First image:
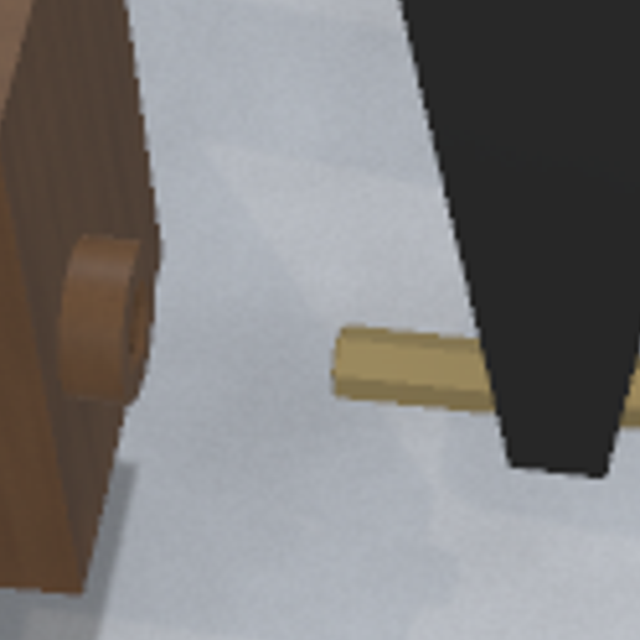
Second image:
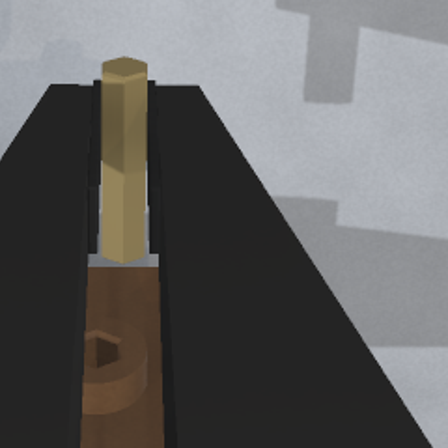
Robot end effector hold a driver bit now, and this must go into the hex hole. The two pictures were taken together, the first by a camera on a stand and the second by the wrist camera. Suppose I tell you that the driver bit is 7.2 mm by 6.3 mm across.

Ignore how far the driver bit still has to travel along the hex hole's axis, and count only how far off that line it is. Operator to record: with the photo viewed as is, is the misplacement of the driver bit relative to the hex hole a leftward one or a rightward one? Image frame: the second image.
Rightward

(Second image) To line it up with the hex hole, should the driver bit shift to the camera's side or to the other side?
the other side
